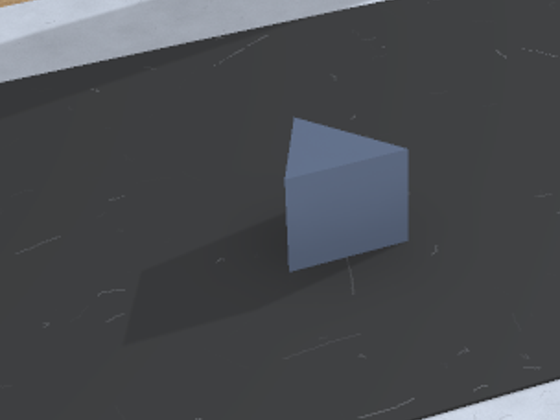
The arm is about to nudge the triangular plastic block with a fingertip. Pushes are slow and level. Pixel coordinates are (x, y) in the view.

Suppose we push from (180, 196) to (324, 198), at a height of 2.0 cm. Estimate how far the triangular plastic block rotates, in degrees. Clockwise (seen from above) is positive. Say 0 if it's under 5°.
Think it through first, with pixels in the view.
In the view, it goes mostly right.
The center of mass is at (330, 194).
The push's line passes through the center of mass.
Pushing right, through the center of mass, slides it with almost no turn.
Answer: 0
